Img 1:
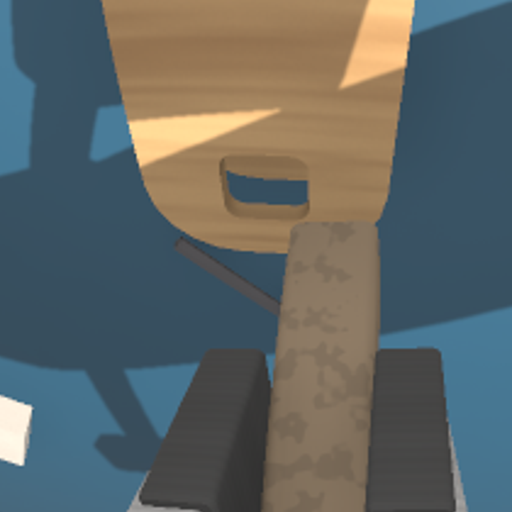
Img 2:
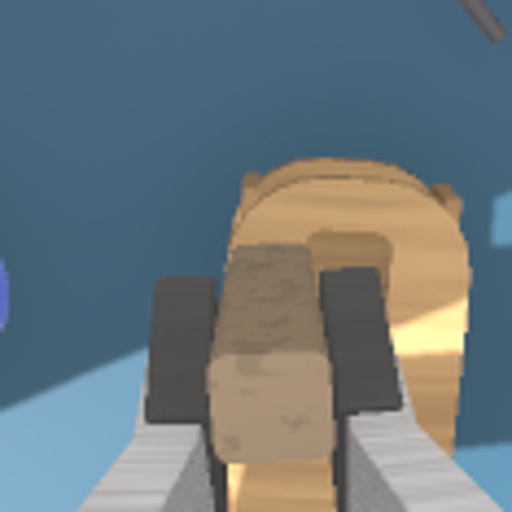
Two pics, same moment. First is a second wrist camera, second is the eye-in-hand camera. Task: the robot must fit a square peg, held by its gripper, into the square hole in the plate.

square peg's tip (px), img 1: (336, 249)
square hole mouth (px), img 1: (264, 189)
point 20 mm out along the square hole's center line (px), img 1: (246, 280)
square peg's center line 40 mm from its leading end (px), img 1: (323, 497)
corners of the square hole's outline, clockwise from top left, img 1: (216, 153), (308, 157), (309, 221), (226, 217)
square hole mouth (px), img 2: (346, 272)
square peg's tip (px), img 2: (271, 282)
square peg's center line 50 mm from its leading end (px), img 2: (271, 380)
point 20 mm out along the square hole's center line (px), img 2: (355, 304)
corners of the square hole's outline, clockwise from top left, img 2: (306, 229), (393, 233), (386, 315), (300, 311)
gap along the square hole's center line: 12.2 mm
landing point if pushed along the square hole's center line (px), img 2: (271, 264)
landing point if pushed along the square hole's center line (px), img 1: (341, 196)
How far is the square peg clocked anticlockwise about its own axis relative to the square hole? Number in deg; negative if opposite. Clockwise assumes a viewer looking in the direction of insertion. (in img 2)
7
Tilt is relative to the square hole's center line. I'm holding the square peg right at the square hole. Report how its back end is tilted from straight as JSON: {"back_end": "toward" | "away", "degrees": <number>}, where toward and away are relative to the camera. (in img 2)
{"back_end": "toward", "degrees": 2}
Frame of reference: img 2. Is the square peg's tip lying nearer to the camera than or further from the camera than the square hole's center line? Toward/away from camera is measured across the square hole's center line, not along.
nearer
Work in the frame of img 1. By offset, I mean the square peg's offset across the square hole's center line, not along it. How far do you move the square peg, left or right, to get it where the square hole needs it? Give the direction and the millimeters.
13.5 mm left
